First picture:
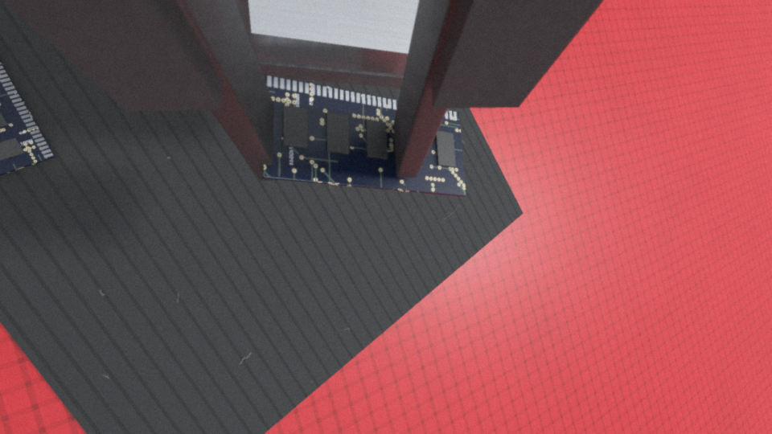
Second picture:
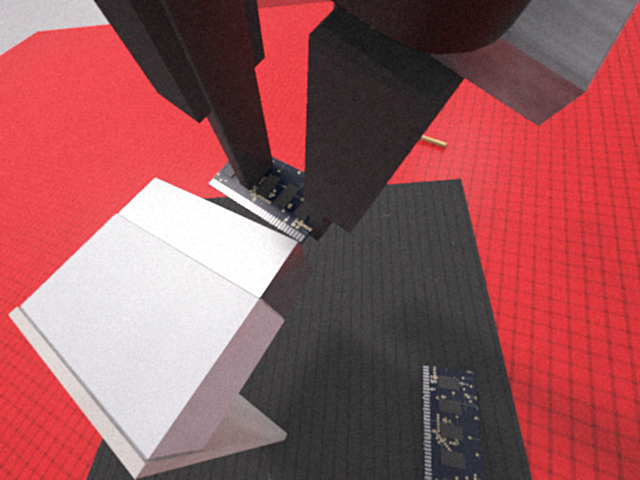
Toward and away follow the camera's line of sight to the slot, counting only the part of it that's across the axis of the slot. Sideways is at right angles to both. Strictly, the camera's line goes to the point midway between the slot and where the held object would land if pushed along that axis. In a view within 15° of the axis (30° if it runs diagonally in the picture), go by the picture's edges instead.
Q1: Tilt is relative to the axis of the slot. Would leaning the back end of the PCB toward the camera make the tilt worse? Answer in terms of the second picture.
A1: Yes
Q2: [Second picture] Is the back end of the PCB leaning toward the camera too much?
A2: Yes
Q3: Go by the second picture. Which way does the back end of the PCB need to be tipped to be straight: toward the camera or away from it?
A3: The back end needs to be tipped away from the camera.
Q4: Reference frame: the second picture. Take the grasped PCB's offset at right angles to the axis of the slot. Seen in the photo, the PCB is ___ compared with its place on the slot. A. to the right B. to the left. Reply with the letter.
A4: B
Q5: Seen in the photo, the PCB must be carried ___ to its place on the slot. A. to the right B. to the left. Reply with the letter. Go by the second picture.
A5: A
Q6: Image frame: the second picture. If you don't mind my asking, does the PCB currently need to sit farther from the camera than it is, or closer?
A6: farther
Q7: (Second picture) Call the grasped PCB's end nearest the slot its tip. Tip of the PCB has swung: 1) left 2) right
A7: 1
